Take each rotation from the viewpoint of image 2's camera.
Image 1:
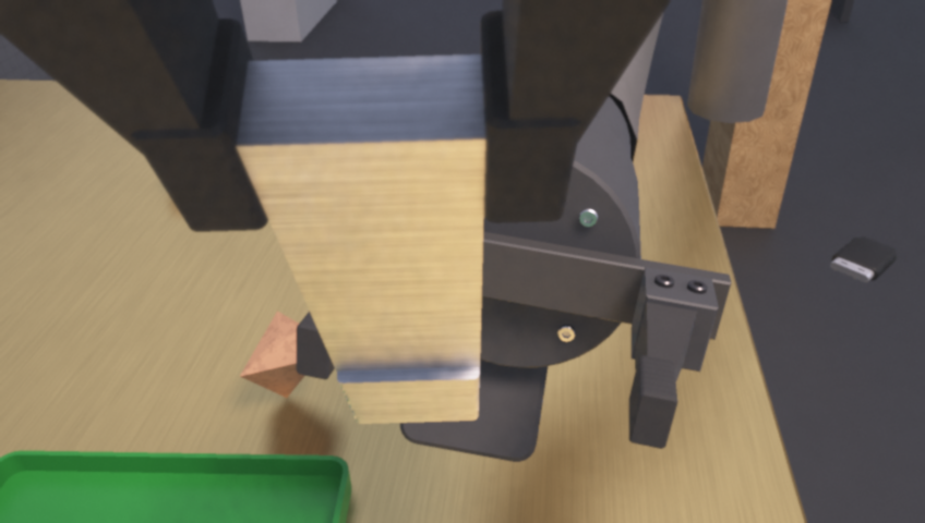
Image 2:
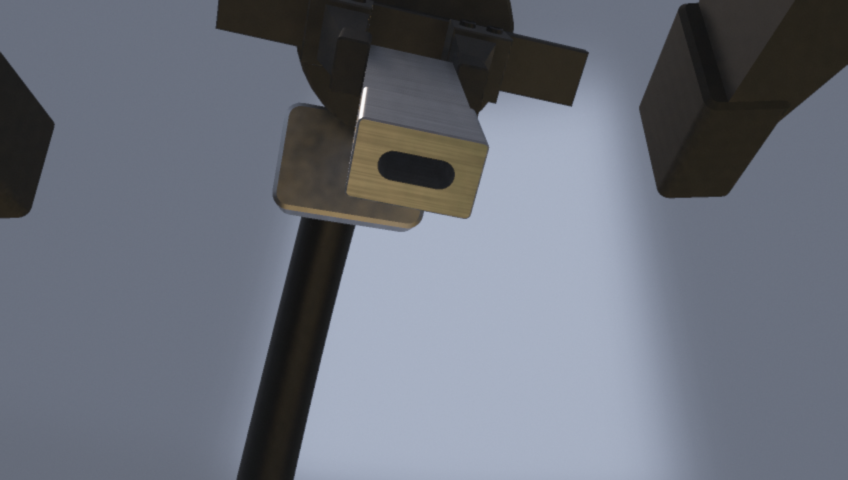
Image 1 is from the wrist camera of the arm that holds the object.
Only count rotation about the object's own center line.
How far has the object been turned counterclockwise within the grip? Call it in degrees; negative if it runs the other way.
0
